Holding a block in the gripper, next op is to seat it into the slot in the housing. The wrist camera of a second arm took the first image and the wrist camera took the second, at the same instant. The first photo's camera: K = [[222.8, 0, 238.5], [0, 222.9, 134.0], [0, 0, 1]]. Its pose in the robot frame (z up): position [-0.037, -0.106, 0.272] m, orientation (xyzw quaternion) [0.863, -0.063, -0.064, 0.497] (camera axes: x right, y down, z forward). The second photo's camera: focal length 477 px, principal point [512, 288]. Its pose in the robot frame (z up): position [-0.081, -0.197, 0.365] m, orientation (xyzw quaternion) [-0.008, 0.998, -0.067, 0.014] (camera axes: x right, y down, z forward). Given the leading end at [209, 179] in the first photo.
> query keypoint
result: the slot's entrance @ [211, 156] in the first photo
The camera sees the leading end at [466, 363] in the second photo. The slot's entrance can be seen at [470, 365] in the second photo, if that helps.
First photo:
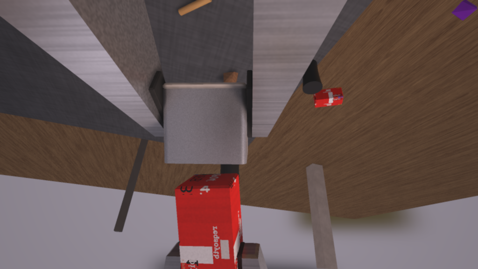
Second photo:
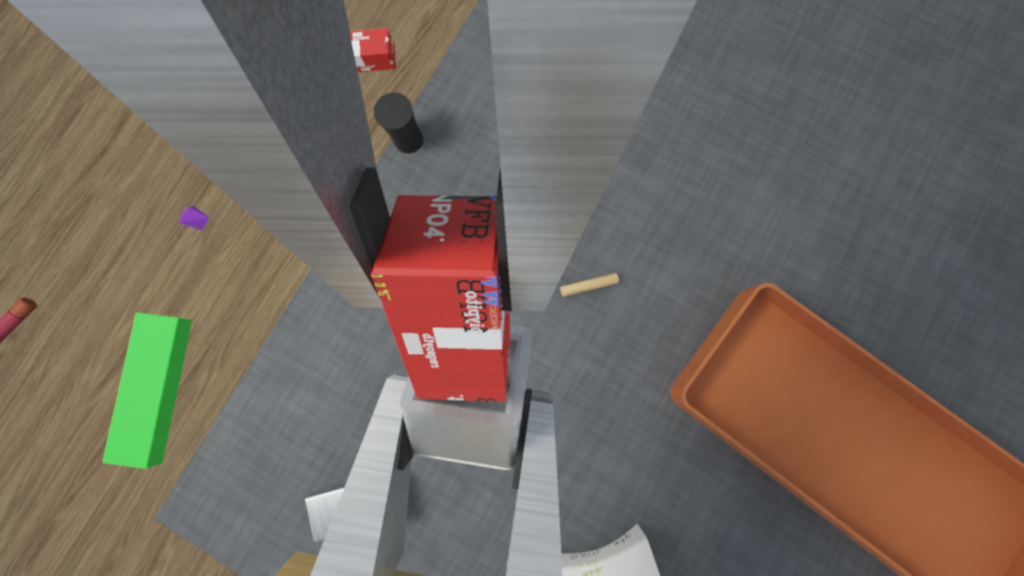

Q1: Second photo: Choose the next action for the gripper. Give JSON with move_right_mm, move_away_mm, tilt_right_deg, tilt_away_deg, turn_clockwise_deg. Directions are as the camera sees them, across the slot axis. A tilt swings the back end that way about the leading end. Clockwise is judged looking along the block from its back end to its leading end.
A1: {"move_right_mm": 1.1, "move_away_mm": 4.9, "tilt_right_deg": 4, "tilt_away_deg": 0, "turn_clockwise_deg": 6}
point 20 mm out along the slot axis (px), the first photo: [211, 200]
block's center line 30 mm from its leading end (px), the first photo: [214, 247]
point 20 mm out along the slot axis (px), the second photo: [469, 321]
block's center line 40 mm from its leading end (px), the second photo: [446, 252]
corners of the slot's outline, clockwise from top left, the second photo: [440, 326], [517, 338], [505, 409], [418, 396]
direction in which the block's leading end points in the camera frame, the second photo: [0.03, 0.65, 0.76]
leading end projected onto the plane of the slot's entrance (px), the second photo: [467, 381]
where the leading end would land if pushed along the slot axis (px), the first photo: [209, 158]
